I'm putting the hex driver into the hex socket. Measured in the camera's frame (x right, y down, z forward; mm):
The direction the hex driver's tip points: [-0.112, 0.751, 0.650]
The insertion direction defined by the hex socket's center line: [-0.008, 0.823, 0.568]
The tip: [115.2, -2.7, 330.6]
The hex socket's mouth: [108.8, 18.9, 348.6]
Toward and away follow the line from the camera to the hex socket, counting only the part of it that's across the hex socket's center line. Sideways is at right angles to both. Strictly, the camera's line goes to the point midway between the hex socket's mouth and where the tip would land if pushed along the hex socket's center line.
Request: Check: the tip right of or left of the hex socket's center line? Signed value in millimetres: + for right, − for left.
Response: 6.8
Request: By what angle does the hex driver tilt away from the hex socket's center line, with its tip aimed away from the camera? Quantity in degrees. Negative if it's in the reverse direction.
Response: 4
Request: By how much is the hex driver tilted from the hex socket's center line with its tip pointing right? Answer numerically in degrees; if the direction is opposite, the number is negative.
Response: -8
